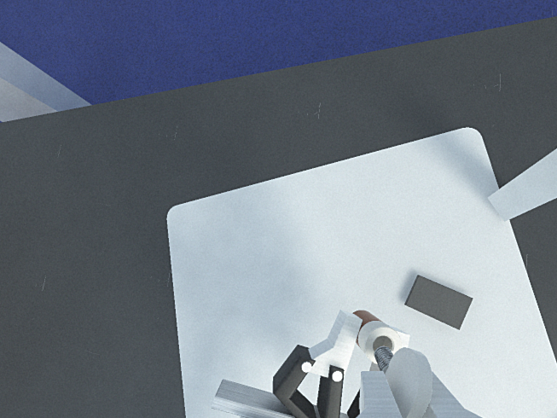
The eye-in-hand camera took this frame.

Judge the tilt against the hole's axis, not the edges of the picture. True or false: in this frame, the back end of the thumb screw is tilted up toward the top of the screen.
False

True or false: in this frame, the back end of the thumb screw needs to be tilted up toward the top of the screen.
True

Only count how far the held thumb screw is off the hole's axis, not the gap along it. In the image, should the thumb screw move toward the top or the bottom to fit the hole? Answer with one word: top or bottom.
top

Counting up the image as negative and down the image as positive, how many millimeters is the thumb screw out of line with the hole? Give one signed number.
+2.4 mm

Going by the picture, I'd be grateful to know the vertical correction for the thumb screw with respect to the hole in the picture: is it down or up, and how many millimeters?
Up, 2.4 mm

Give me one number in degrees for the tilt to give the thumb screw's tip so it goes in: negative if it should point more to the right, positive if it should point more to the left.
+6°

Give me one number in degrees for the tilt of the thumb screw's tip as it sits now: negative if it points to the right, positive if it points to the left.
-6°

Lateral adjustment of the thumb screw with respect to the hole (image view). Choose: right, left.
Right
